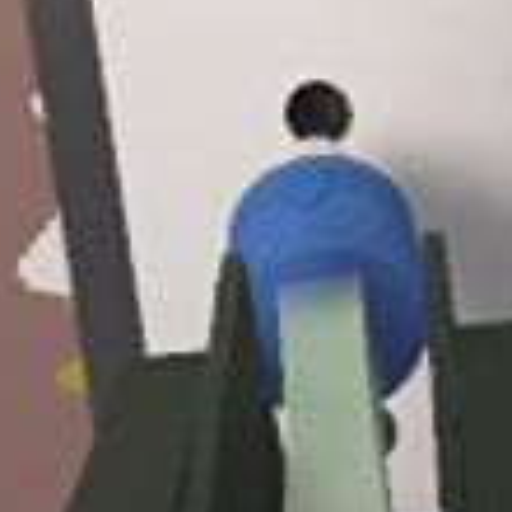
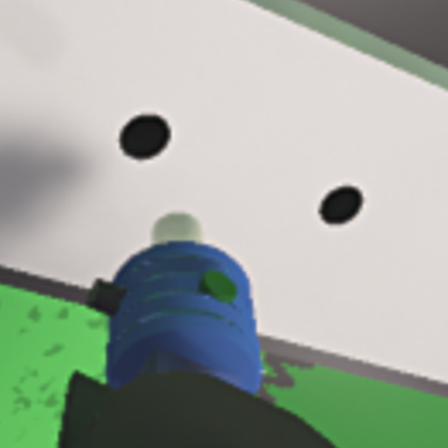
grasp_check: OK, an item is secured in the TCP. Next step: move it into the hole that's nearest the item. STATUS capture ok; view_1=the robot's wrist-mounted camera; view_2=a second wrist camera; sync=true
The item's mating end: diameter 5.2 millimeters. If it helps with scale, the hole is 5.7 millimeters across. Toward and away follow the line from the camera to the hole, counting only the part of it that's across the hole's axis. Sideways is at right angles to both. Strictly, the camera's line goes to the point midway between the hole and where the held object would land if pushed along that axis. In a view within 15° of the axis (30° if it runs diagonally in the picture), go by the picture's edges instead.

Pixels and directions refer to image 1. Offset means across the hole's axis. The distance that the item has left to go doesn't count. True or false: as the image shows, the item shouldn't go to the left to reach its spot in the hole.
False

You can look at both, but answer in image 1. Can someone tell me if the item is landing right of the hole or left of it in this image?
It's landing right of it.

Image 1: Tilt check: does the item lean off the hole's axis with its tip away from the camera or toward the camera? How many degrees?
5° toward

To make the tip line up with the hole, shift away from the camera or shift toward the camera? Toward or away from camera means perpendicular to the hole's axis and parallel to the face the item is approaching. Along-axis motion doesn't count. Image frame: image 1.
away

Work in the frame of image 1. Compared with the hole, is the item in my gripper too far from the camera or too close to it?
It's too close to the camera.

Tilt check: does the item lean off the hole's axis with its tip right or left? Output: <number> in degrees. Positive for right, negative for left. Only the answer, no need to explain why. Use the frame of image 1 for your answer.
-14

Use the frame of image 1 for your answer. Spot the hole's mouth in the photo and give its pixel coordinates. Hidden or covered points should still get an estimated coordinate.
(318, 114)

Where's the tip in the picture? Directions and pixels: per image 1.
(315, 169)

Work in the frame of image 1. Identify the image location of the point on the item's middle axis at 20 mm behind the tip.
(329, 343)

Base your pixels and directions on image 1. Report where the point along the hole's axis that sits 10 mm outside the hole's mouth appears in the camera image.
(299, 151)

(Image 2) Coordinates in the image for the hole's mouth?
(145, 137)

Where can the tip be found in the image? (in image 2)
(177, 232)

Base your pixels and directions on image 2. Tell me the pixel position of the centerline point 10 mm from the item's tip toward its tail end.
(180, 303)

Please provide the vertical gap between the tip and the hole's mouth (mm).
15.6

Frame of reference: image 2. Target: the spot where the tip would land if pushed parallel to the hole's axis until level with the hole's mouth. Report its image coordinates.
(138, 154)

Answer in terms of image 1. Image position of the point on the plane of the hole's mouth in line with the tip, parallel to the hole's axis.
(343, 108)

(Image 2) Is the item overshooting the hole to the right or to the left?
left

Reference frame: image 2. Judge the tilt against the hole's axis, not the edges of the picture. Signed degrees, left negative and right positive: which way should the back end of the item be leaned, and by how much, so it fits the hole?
+15°

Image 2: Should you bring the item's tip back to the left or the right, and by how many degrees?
The left, 15°
